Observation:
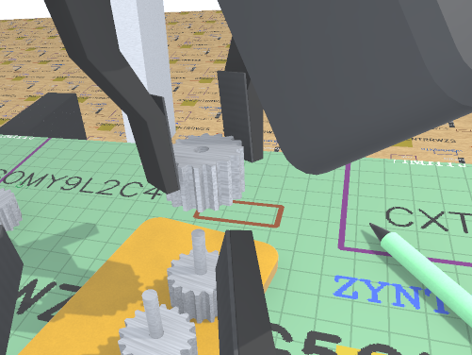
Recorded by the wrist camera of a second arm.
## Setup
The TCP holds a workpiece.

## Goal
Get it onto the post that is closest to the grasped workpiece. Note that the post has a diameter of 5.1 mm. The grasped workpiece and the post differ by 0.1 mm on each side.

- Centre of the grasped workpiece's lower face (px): x=205, y=191
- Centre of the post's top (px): x=198, y=233
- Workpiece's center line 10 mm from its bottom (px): x=202, y=166
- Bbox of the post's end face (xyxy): [191, 228, 204, 237]
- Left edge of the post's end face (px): x=191, y=233
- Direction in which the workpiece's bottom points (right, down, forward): [0.14, 0.81, 0.57]
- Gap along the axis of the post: 16.8 mm
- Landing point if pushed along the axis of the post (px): x=207, y=229

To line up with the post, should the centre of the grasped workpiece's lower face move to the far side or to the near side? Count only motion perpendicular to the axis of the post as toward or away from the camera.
Near side

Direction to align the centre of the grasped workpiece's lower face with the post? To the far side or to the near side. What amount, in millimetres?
1.9 mm to the near side

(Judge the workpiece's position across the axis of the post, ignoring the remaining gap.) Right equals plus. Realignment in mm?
-3.6 mm

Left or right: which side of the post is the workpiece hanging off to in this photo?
right

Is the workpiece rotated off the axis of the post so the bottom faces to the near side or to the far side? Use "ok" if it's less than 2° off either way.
Near side
